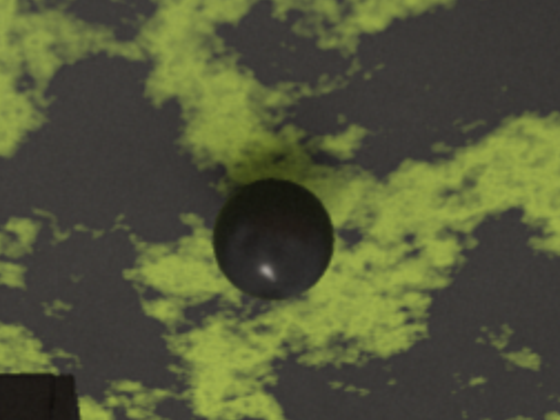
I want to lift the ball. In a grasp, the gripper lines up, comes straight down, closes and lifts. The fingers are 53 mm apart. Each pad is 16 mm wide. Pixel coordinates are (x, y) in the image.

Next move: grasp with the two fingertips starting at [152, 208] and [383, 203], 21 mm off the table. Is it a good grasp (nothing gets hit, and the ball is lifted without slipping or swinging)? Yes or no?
No
